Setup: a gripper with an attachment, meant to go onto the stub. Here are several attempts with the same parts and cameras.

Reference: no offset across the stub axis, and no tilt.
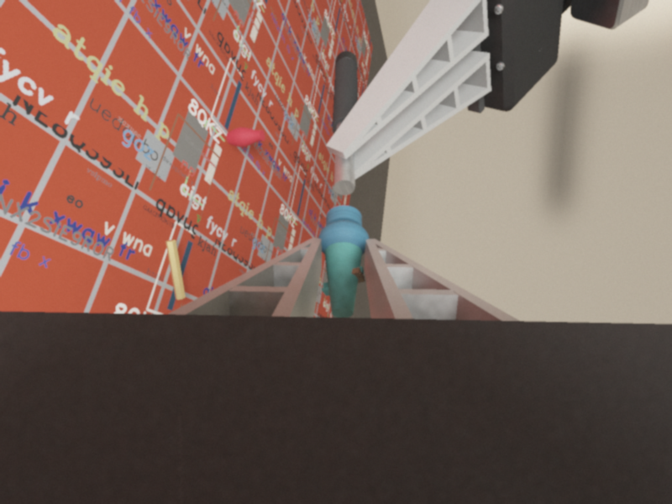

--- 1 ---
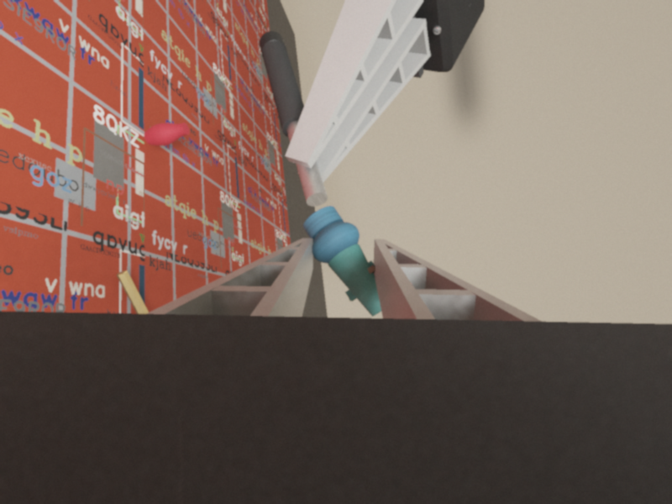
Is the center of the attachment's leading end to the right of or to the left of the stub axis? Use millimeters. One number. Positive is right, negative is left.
-1.6
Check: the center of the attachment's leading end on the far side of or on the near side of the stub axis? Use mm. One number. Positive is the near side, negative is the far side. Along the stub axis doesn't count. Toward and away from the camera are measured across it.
+4.9
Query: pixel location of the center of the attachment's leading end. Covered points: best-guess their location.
(318, 217)

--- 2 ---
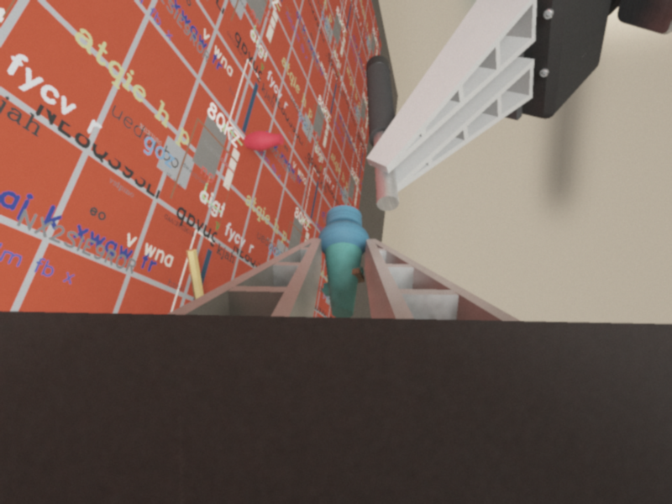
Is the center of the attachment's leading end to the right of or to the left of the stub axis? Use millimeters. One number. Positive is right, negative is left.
-21.9
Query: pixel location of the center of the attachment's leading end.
(343, 217)
